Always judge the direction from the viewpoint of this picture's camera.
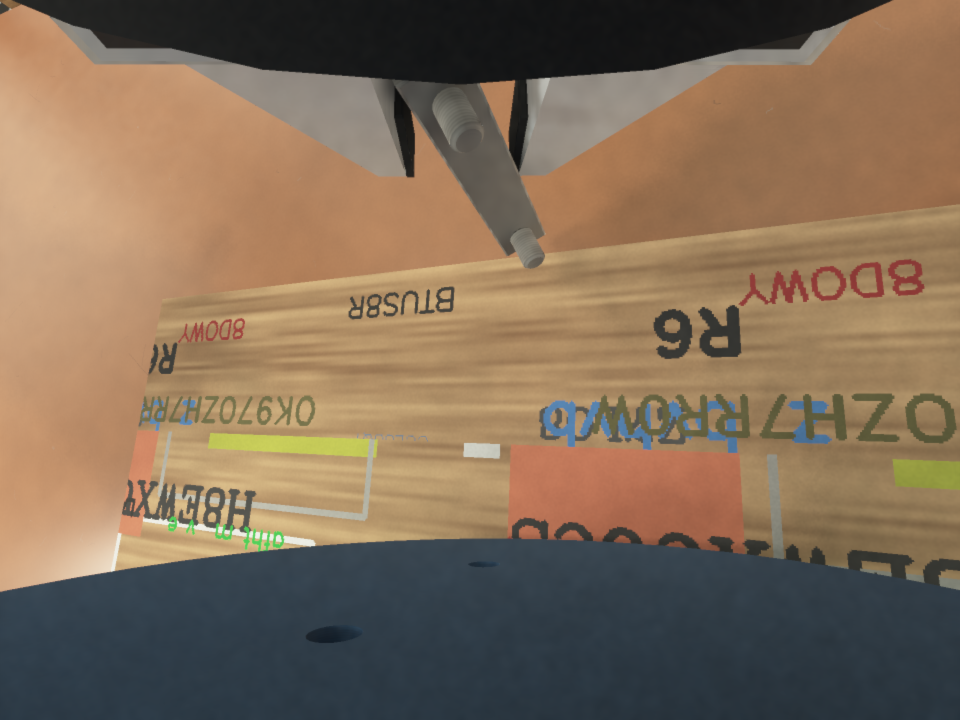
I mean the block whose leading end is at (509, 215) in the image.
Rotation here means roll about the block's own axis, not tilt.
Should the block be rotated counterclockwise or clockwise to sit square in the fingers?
clockwise

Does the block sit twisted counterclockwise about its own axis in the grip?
yes
